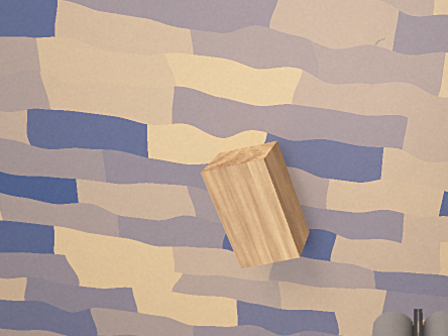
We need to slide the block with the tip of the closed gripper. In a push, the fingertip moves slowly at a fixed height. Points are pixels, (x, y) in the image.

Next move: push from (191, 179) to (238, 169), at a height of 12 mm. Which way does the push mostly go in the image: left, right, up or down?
right

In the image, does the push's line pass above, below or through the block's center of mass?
Above it

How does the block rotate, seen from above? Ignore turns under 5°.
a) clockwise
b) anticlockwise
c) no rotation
a
